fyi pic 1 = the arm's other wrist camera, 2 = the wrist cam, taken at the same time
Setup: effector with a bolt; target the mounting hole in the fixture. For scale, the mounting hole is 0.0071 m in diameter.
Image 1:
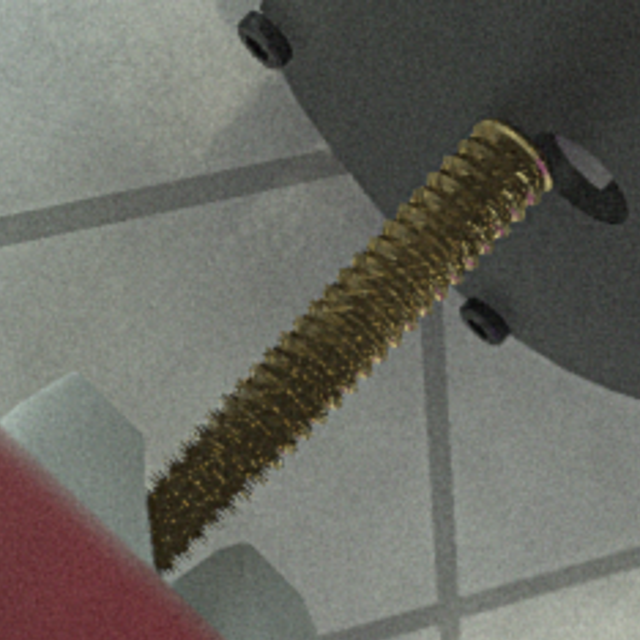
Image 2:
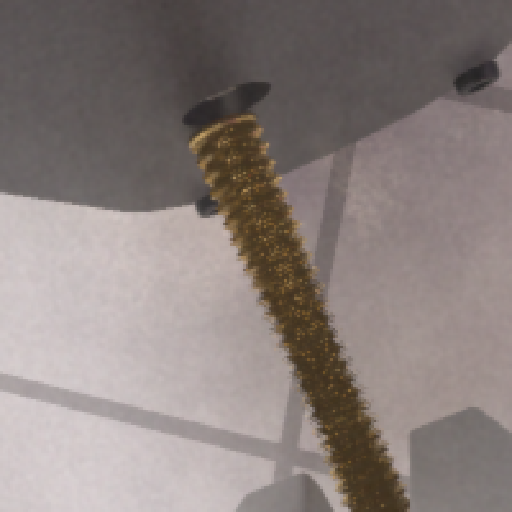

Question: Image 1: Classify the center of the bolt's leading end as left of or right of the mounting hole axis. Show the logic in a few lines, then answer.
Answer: Leading end at [519, 151], mounting hole at [579, 179]
Gap along the axis ≈ 0.2 mm
Pushed straight in, it lands at [521, 149]
Its miss has a component of 62.9 px left
Scale that way ≈ 17.14 px/mm
Offset = 62.9 / 17.14 = 3.7 mm
So: left
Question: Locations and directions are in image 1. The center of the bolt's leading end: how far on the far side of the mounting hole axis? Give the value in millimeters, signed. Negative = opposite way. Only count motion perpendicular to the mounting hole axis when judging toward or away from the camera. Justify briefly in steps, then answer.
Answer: Image 1: leading end at [519, 151], mounting hole at [579, 179]
Image 2: leading end at [221, 127], mounting hole at [226, 104]
Let g be the gap along the axis, d the offset away from image 1's camera, and s the offset to the right in image 1
s ≈ -3.7 mm
In image 1 it looks 1.1 mm out along the axis: 0.93 g + 0.36 d + 0.01 s = 1.1
In image 2 it looks -1.1 mm across the axis (right is positive): 0.65 d + 0.76 s = -1.1
Solving: g = 0.2 mm, d = 2.6 mm
So: 2.6
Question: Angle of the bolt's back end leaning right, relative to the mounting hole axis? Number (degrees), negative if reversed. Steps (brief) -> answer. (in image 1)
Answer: Leading end at [519, 151]
30 mm back along its center line: [168, 520]
If it were straight, that would be at [169, 520]
The difference has a component of 1.6 px left
At about 16.38 px/mm, that's 1.6 / 16.38 = 0.1 mm
Its back end leans asin(0.1 / 30) = 0° that way
So: 0
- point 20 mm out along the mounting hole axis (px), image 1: [335, 435]
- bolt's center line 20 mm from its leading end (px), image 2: [320, 367]
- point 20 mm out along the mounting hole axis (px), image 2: [329, 360]
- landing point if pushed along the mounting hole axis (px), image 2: [220, 124]
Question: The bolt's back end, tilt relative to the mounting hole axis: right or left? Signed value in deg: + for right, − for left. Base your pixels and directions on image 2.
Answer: 0
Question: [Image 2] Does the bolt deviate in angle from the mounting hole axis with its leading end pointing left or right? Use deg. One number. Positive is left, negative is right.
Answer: 0
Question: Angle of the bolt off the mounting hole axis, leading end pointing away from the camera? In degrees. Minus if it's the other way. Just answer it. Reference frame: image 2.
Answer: -1
